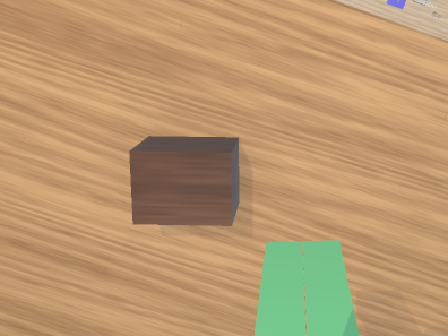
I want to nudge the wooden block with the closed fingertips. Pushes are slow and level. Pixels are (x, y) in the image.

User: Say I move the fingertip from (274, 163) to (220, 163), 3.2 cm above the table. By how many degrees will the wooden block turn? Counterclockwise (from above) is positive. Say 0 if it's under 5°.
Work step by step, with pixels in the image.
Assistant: In the image, it goes mostly left.
The center of mass is at (188, 178). Projected to the push's height, it's at (183, 185).
The push's line passes above the center of mass.
Pushing left, above the center of mass, turns it counterclockwise.
Answer: 10
